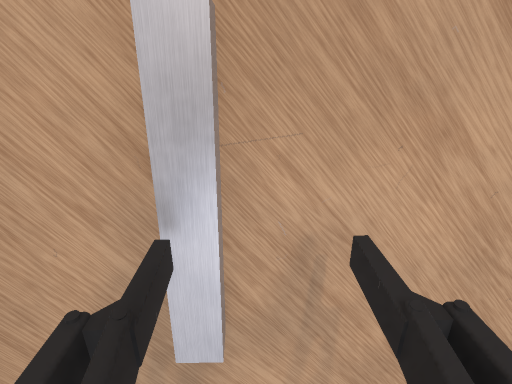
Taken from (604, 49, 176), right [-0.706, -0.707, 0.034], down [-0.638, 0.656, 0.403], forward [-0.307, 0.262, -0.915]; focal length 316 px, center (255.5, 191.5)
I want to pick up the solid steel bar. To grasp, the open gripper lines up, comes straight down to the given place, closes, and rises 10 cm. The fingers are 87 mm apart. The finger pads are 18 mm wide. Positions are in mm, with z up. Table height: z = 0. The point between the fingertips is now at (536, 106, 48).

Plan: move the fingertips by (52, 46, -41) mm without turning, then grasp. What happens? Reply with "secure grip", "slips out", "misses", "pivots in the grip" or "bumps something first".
bumps something first

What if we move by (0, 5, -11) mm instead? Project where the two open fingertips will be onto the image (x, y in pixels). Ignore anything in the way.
(170, 248) and (337, 244)

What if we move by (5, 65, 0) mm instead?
(85, 323) and (249, 318)
